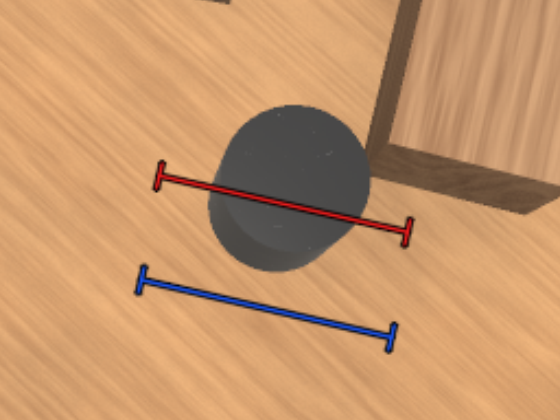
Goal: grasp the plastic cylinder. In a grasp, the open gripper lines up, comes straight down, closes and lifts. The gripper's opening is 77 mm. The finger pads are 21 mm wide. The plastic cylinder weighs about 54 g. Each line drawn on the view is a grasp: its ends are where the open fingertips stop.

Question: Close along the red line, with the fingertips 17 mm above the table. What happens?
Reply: It's held firmly, and lifts cleanly.
